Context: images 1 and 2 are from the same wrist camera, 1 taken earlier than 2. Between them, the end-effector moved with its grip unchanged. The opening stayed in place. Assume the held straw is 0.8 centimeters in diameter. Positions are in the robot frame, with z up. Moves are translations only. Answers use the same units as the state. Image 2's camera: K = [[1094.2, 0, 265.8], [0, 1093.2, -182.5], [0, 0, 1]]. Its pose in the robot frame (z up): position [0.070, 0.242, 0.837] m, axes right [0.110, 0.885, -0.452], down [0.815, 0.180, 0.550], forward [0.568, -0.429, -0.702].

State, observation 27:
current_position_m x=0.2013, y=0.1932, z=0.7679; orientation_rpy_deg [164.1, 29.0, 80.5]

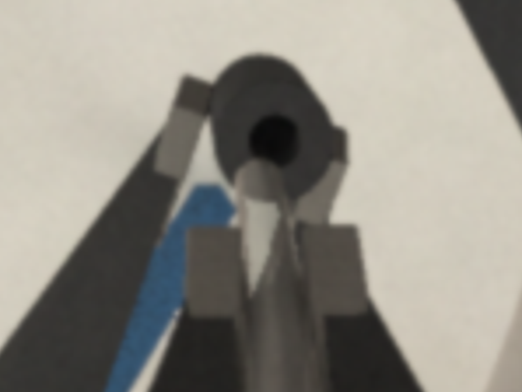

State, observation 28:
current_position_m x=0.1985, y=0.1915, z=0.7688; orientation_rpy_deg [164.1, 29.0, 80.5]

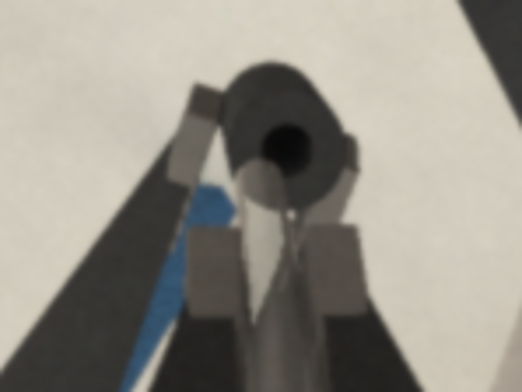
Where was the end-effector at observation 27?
x=0.2013, y=0.1932, z=0.7679
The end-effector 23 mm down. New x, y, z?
x=0.1985, y=0.1915, z=0.7458
